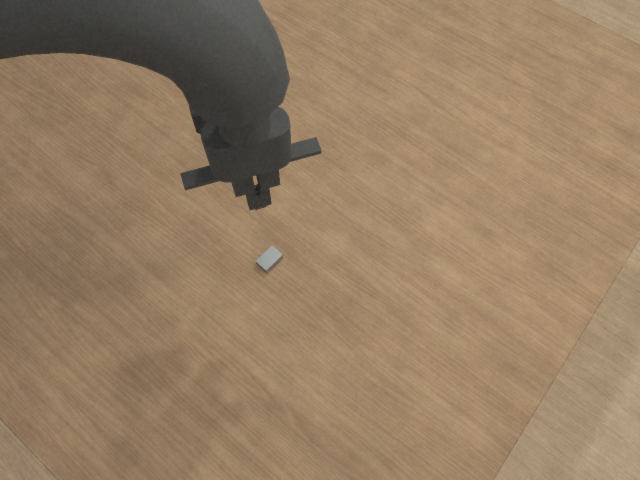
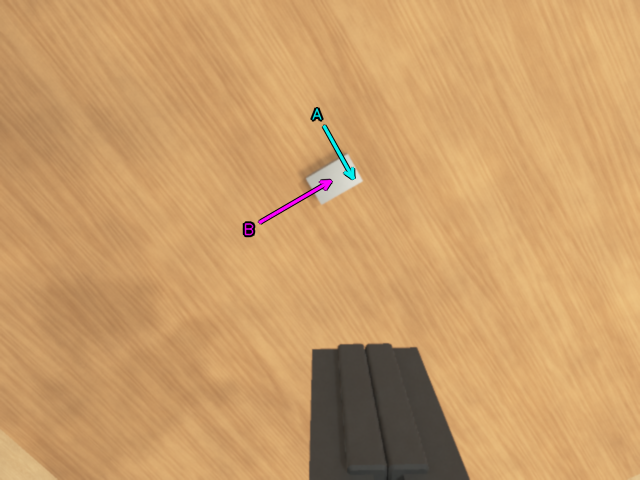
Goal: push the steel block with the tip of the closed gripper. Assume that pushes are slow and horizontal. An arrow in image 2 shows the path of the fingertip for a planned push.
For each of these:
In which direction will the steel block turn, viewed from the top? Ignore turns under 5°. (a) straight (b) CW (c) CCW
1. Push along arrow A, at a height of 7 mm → b
